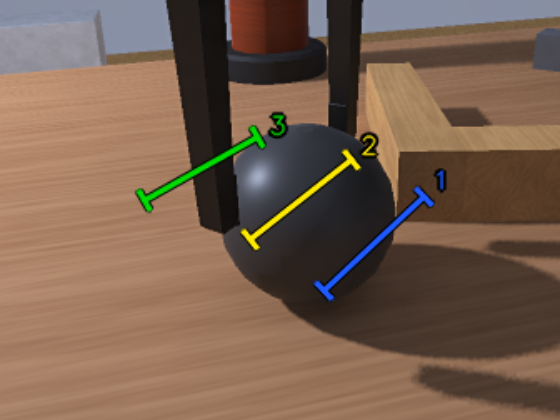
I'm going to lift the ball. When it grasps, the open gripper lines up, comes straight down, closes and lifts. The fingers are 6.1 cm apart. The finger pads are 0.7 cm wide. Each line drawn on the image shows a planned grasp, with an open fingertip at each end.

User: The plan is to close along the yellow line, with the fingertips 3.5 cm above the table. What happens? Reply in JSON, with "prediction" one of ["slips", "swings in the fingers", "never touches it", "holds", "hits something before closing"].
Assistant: {"prediction": "holds"}
